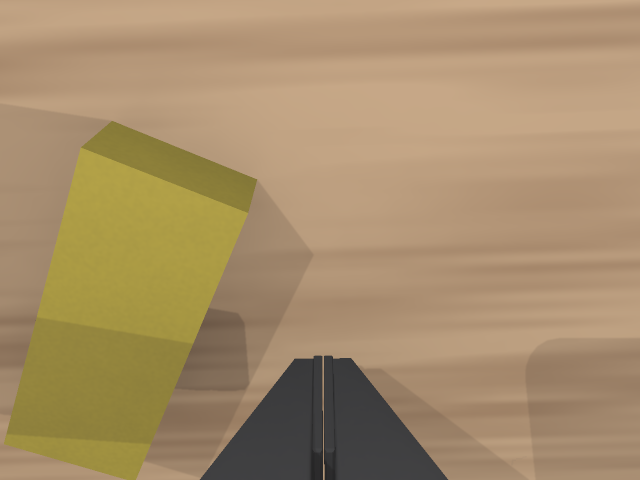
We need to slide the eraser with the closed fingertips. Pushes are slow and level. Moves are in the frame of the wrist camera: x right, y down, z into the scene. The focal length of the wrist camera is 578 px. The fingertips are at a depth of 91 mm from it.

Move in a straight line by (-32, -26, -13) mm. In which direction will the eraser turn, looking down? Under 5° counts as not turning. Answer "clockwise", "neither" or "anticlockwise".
anticlockwise
